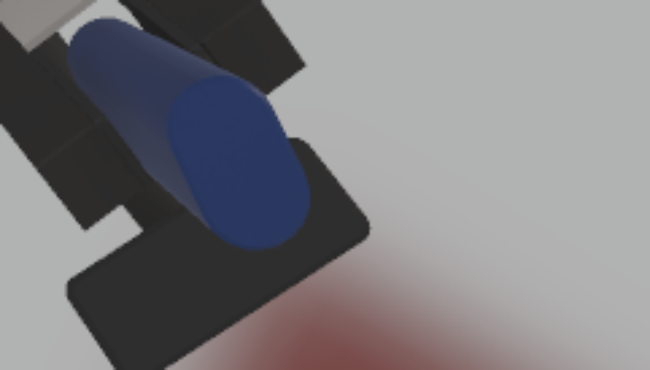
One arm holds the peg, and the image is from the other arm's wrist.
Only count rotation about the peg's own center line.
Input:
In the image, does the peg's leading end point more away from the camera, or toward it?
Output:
Toward
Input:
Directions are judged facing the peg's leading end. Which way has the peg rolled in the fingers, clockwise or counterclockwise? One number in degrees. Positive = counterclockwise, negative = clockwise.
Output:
-13
